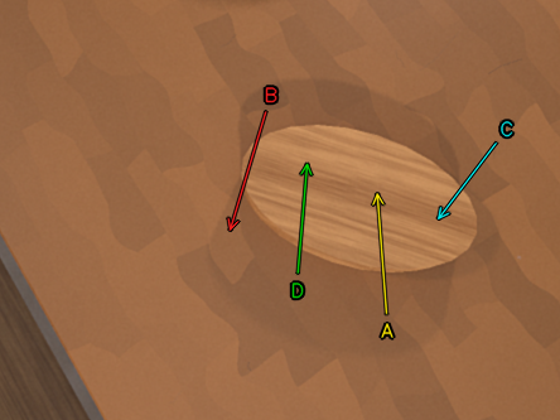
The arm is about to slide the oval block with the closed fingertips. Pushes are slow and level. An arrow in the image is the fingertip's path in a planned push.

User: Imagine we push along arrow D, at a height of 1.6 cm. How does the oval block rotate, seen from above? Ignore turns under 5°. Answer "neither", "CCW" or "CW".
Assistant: CW
